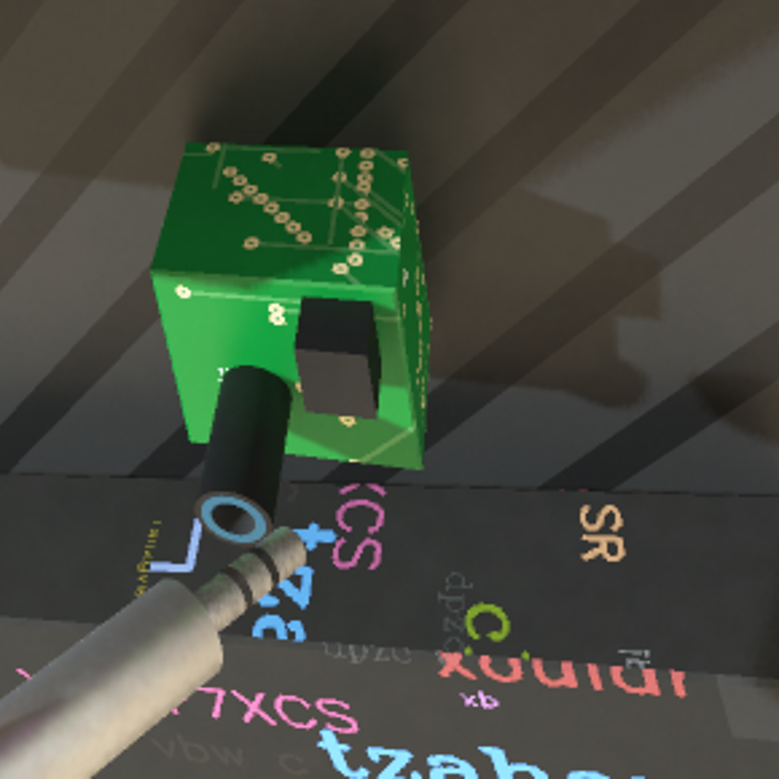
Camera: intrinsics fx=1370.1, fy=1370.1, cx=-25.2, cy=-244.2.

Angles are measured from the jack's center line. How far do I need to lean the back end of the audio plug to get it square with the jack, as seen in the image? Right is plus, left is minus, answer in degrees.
33.9°
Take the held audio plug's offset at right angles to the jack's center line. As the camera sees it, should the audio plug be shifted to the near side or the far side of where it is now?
the far side
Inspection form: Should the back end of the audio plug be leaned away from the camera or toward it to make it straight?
The back end should be leaned 6.6° away from the camera.
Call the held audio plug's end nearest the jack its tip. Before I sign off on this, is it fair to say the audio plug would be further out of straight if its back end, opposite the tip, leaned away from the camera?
No
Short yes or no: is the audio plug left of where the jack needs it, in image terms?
No
